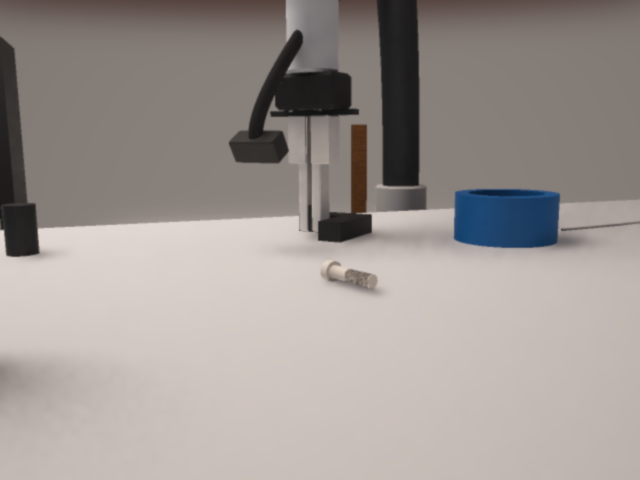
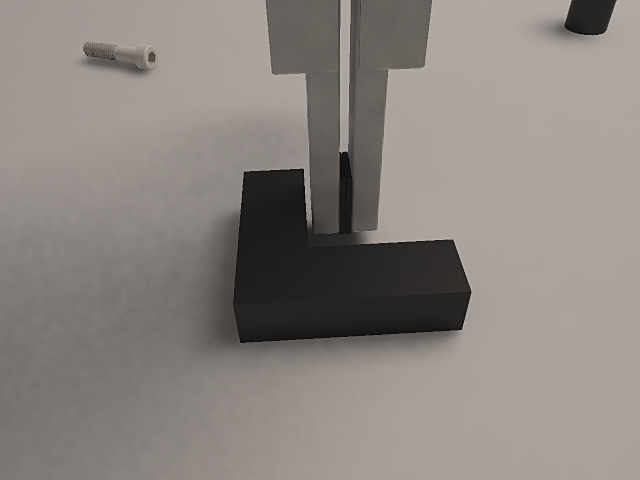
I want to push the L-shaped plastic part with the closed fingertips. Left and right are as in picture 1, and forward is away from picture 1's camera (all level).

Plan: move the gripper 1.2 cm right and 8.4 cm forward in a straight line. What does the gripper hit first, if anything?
The L-shaped plastic part
